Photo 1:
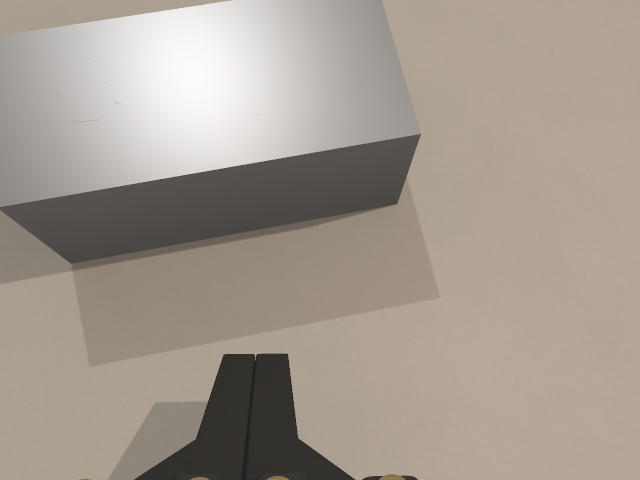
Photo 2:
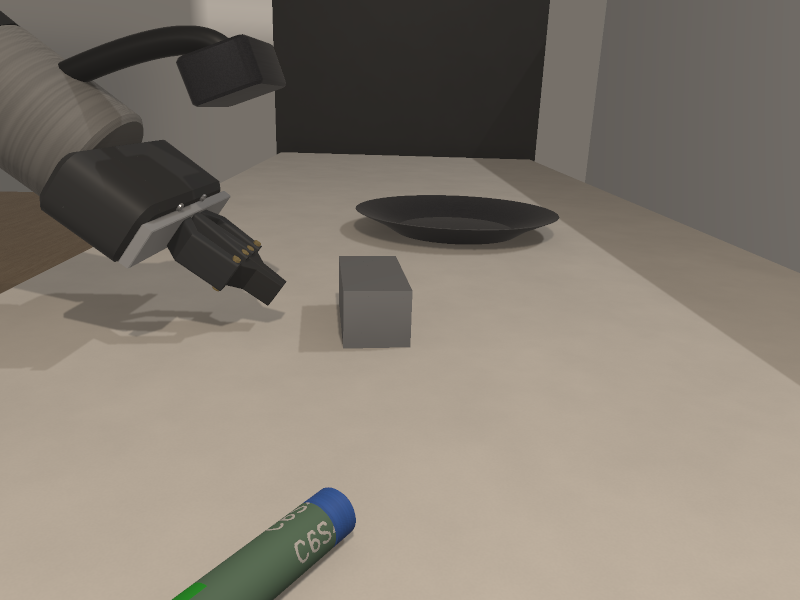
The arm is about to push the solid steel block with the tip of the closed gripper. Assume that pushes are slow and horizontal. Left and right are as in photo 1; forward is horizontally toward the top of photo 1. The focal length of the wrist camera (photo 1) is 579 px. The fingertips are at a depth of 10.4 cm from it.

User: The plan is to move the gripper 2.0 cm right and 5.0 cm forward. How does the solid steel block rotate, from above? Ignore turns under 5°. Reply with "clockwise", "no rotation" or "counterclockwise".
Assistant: counterclockwise

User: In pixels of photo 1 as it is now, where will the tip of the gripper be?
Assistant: (363, 140)

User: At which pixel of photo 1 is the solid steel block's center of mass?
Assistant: (215, 128)

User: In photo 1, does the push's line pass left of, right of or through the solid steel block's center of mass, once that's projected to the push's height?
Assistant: Right of it
